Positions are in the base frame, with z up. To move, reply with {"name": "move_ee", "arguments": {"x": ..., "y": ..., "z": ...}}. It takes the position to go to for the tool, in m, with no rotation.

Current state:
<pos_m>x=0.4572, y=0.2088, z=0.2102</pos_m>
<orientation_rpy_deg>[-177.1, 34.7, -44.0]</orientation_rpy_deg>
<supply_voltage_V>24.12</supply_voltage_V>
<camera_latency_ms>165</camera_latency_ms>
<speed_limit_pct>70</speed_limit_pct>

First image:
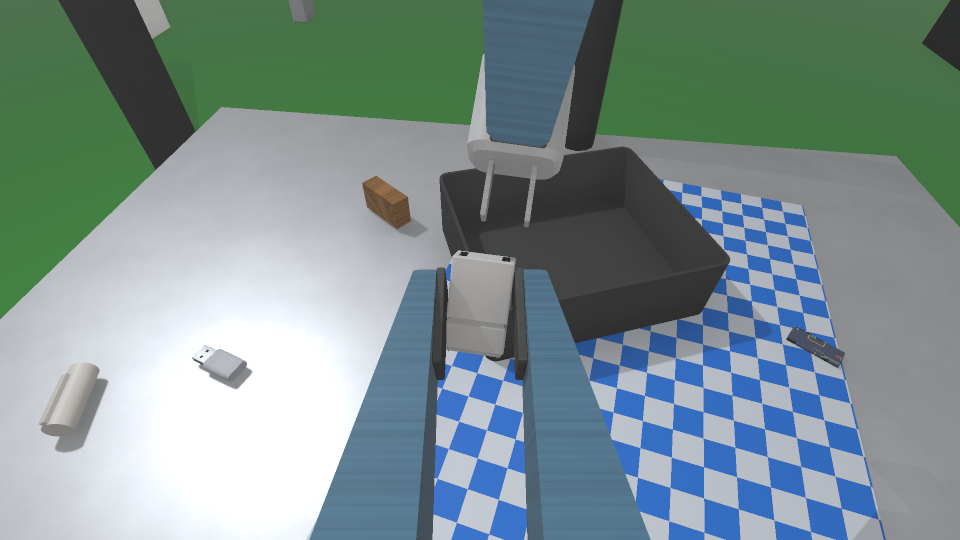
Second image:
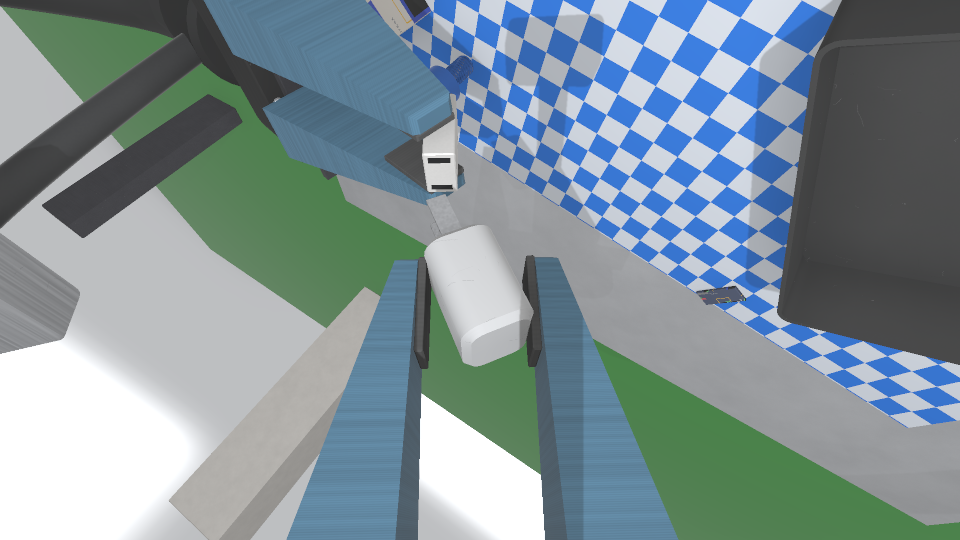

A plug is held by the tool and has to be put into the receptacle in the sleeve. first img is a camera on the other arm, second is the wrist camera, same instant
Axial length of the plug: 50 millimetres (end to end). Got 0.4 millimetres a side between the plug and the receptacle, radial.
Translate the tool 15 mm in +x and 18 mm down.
{"name": "move_ee", "arguments": {"x": 0.4722, "y": 0.2088, "z": 0.1922}}
